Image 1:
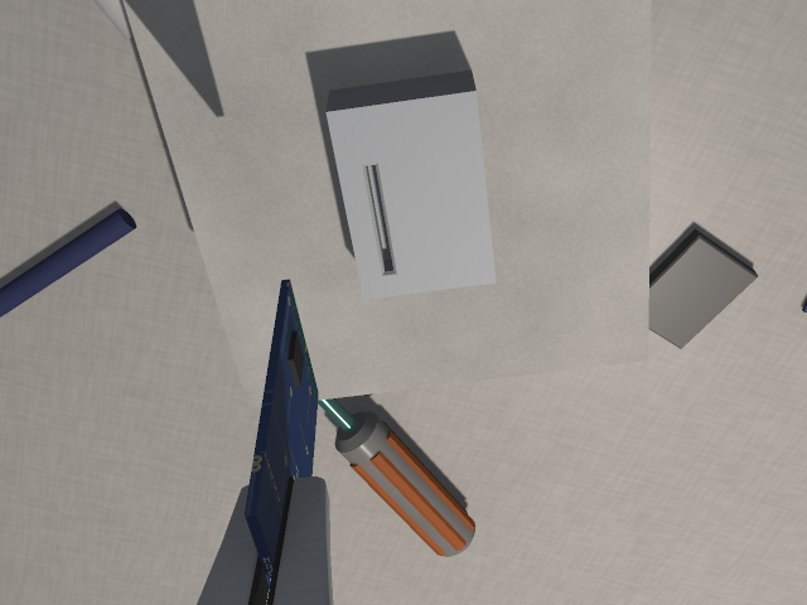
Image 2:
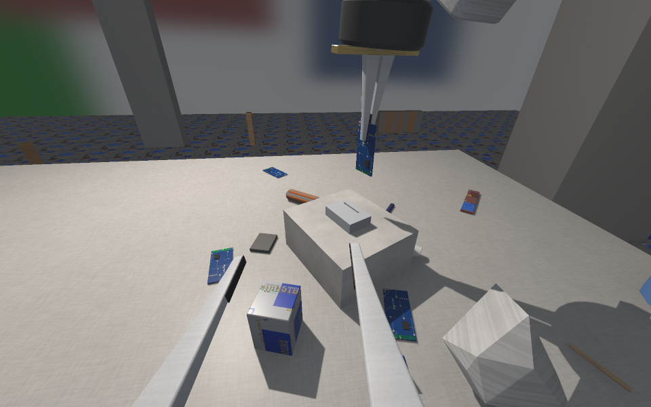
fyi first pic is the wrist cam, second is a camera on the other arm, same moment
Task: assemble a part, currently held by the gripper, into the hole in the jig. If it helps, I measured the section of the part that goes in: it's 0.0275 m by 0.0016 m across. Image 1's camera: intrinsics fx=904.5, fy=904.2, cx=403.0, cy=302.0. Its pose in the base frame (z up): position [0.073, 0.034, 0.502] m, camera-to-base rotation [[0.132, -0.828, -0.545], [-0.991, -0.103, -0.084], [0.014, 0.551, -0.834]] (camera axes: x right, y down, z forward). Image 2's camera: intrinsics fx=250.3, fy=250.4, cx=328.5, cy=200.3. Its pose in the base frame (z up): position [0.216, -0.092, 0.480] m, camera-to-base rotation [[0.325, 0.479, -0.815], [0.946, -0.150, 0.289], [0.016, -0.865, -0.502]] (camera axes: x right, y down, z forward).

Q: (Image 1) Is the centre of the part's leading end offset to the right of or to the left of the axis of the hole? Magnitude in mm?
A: left, 14.7 mm

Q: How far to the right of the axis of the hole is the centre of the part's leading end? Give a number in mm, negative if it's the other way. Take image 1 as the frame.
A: -14.7

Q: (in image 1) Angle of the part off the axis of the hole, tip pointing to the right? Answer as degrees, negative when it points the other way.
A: -1

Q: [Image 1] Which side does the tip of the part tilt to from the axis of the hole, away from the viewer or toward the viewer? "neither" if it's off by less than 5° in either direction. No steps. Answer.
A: neither

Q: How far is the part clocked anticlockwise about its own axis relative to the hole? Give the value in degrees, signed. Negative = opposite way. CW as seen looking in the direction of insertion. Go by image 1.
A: 0

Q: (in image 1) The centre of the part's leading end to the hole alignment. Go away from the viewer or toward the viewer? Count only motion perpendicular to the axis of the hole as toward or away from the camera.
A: toward

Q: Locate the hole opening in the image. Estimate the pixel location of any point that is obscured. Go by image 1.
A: (380, 221)

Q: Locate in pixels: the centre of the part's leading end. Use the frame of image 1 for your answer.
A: (300, 338)

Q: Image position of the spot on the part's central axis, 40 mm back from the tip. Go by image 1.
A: (284, 488)

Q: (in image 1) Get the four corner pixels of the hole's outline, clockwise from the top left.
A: (365, 167), (375, 166), (393, 271), (384, 273)

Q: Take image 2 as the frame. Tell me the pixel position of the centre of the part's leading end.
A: (363, 172)

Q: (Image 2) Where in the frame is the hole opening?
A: (351, 207)

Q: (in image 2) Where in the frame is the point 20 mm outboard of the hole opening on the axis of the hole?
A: (352, 193)

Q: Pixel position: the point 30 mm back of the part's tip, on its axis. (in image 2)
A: (365, 148)

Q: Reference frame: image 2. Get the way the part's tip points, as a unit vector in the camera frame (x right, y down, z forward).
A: [0.00, 0.86, 0.51]

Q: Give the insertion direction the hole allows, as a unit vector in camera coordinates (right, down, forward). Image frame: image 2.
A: [-0.02, 0.86, 0.50]

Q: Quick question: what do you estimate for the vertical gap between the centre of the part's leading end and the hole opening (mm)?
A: 43.4 mm

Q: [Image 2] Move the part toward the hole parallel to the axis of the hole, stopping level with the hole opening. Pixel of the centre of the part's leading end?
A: (360, 204)

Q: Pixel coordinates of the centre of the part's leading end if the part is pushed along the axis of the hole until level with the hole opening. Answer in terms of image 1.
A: (316, 229)
